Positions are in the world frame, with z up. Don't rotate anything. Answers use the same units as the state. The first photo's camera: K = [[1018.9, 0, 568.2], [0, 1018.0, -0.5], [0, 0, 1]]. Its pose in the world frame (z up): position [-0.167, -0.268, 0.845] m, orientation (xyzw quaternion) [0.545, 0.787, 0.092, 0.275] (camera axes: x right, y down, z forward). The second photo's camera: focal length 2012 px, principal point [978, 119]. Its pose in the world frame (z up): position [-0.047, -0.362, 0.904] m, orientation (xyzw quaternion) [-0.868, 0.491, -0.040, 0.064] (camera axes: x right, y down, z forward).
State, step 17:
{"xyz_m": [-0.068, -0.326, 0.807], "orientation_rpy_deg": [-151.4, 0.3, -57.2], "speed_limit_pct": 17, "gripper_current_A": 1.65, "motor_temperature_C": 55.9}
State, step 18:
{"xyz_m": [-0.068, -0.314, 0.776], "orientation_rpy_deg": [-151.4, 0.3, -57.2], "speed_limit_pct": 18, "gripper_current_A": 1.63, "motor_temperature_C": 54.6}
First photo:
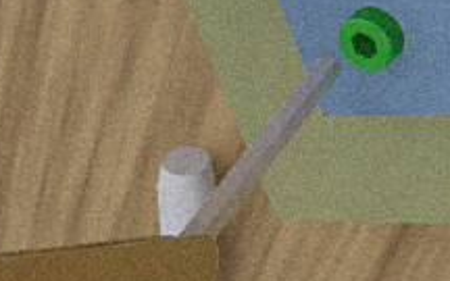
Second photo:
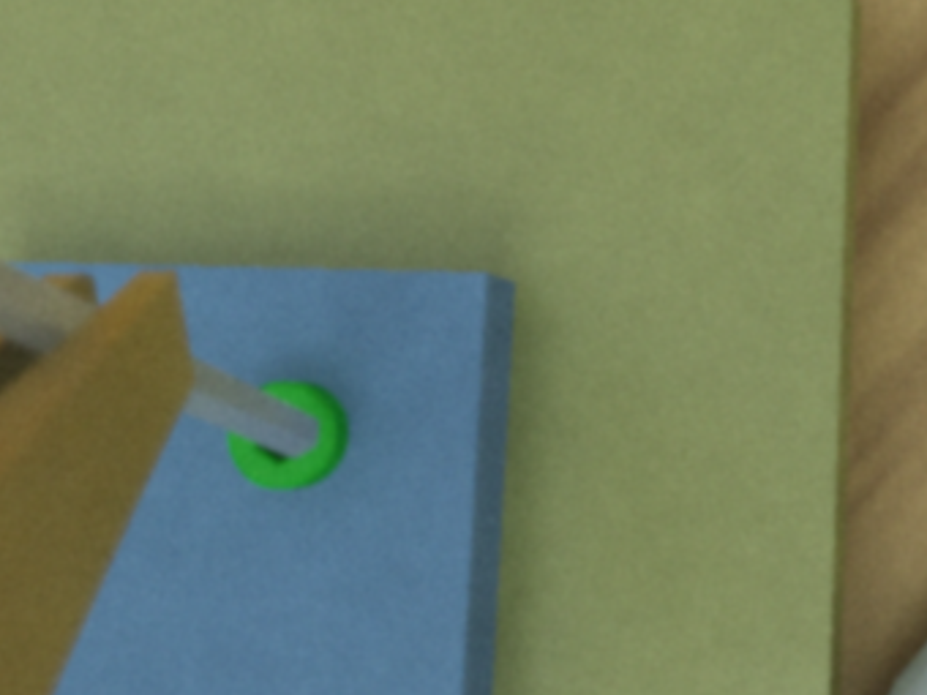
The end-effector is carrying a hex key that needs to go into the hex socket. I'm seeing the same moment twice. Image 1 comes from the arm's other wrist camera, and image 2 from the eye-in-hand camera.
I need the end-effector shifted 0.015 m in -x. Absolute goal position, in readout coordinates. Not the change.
[-0.083, -0.314, 0.776]

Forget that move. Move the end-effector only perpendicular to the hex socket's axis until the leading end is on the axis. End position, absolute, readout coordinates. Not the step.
[-0.070, -0.312, 0.776]
